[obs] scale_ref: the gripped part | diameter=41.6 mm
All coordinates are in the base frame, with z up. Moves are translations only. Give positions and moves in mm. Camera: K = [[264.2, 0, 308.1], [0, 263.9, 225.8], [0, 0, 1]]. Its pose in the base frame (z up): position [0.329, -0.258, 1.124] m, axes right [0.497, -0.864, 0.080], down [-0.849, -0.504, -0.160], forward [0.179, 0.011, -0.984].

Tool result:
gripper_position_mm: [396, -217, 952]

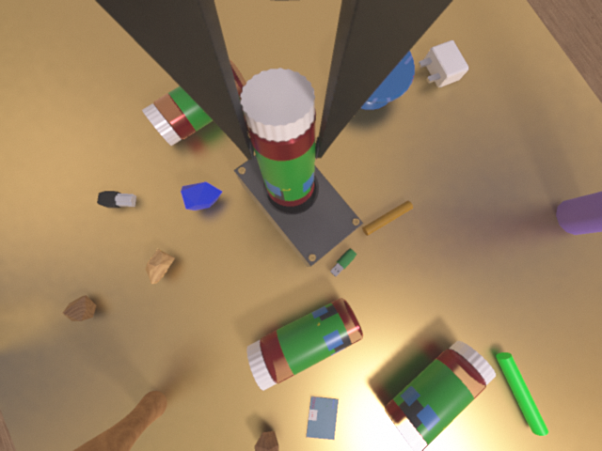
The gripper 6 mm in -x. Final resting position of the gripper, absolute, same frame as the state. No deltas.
[390, -217, 952]
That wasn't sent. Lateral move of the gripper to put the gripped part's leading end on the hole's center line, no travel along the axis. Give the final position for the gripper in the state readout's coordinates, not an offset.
[396, -218, 952]
